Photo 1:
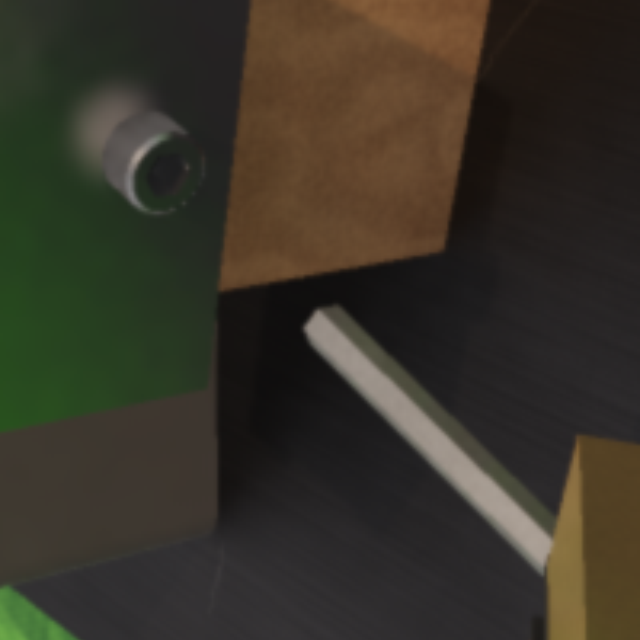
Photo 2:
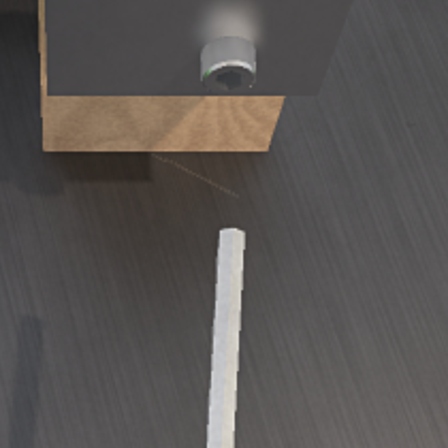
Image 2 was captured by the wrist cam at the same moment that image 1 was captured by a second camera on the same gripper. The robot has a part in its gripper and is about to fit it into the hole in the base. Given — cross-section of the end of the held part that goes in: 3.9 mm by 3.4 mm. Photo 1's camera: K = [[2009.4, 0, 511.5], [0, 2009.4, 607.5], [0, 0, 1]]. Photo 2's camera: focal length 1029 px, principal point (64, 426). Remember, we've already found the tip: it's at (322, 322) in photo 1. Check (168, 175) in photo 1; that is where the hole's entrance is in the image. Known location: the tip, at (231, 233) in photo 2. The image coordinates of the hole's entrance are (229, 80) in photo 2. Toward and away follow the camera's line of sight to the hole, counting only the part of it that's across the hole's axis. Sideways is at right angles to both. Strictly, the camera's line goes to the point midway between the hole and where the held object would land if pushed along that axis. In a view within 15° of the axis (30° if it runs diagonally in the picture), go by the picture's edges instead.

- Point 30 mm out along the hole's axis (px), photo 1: (356, 340)
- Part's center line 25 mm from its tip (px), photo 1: (509, 507)
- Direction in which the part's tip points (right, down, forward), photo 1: [-0.61, -0.63, 0.49]
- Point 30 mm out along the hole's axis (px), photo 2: (240, 264)
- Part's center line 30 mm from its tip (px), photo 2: (219, 440)
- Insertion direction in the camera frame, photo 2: [0.00, -0.95, 0.32]
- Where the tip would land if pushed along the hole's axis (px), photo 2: (222, 80)
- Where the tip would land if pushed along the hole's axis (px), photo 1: (167, 185)
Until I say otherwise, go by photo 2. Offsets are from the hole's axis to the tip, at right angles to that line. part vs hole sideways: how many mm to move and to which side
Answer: 1.0 mm, right
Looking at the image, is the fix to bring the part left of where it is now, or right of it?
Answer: The fix is to bring it right.
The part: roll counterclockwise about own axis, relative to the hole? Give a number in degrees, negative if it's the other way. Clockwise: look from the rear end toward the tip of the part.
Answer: 0.0
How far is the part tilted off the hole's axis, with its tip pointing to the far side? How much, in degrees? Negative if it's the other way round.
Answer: -1.3
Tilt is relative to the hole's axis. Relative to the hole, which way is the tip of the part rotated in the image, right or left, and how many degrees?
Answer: Right, 5.9 degrees
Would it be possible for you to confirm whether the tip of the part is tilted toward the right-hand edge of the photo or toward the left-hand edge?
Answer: It is tilted toward the right-hand edge.
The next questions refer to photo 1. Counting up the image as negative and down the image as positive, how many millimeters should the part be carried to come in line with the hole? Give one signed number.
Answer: -0.7 mm
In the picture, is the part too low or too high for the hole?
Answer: It's too low in the picture.
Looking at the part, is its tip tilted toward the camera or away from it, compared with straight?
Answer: toward
